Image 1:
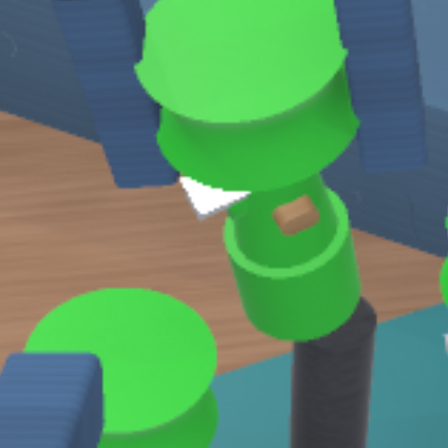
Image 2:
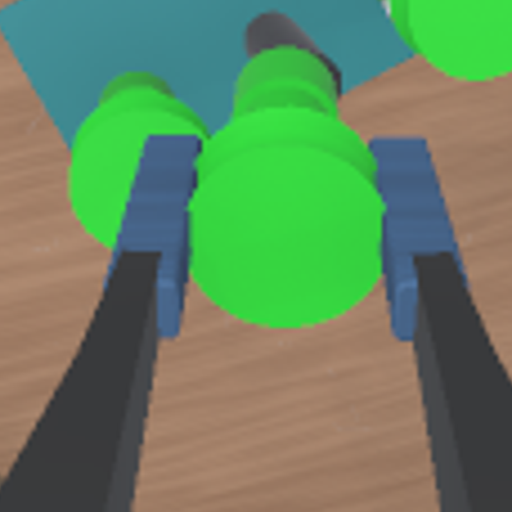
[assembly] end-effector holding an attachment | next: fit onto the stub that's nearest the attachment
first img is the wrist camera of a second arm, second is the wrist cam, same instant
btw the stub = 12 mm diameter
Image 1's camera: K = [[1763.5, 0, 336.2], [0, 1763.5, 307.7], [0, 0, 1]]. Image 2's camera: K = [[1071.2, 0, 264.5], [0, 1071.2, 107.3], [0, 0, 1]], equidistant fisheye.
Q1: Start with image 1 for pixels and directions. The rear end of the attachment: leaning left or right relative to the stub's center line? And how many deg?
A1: left, 9°
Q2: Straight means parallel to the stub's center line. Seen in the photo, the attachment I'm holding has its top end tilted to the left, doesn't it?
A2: Yes
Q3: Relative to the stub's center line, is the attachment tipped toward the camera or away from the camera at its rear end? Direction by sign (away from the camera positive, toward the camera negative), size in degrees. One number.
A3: -7
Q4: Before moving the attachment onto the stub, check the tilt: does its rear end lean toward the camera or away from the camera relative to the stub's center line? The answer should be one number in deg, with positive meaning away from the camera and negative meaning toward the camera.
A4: -7
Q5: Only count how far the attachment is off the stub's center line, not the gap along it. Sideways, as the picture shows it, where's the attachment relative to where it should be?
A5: Too far left
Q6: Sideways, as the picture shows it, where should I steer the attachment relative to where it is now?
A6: Further right
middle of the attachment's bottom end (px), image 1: (301, 293)
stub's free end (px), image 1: (335, 311)
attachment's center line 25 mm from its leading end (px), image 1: (274, 179)
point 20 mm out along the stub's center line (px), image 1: (340, 210)
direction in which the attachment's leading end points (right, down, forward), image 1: [0.12, 0.58, 0.80]
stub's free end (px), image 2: (310, 88)
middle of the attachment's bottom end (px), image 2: (285, 94)
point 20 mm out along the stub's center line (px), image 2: (333, 118)
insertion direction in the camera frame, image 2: [-0.14, -0.25, 0.96]
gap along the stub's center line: 3.5 mm
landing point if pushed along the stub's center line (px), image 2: (282, 89)
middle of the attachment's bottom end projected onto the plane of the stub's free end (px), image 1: (300, 309)
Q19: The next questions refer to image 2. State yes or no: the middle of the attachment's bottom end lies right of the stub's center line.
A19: no
